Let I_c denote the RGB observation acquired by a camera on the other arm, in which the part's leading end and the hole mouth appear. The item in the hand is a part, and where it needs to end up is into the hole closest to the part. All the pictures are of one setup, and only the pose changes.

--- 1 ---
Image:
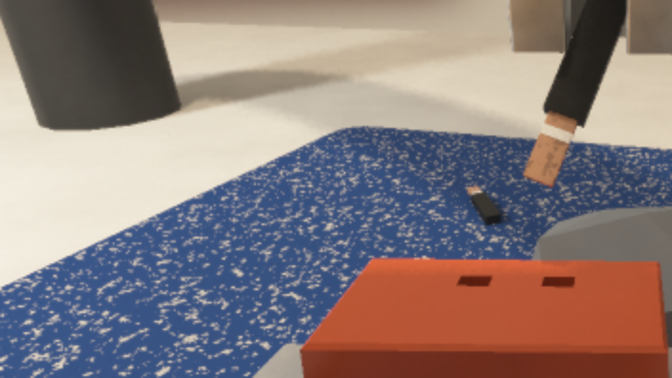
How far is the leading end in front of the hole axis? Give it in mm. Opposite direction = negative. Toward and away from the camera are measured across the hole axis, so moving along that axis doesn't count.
-2.6

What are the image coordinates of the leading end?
[537, 181]

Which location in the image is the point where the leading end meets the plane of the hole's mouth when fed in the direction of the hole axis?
[540, 274]

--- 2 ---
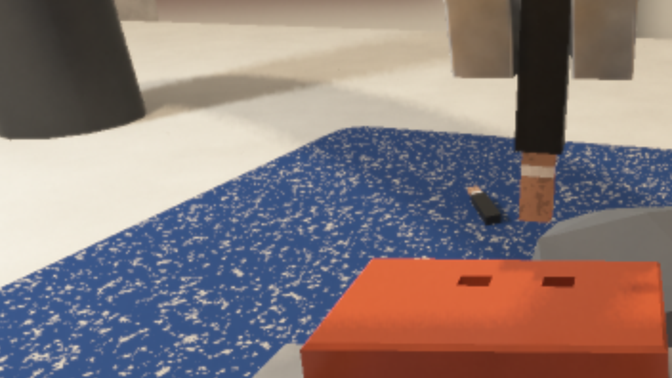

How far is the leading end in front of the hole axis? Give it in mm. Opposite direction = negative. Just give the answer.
+1.1

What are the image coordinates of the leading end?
[535, 218]

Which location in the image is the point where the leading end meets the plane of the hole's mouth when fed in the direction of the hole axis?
[537, 286]

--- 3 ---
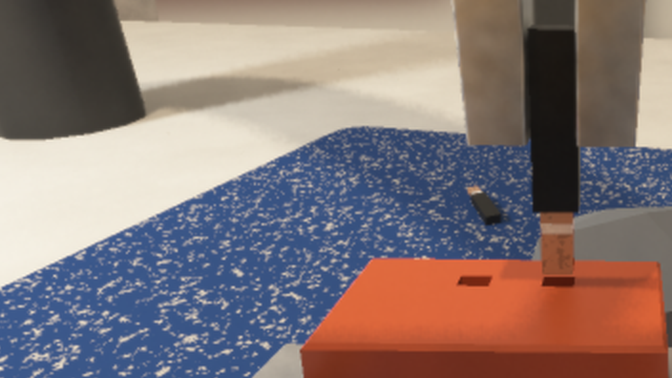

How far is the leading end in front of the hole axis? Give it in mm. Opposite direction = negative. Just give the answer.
0.0

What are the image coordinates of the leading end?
[558, 270]

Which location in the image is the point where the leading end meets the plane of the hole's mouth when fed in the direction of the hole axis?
[558, 281]
